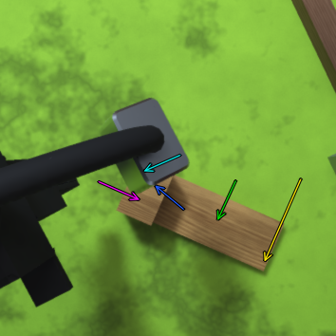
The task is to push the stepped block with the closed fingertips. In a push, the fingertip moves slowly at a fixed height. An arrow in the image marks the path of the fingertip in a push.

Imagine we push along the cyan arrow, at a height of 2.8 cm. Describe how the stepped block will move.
It slides, and turns counterclockwise by about 15° (seen from above).

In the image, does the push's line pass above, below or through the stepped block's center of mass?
Above it
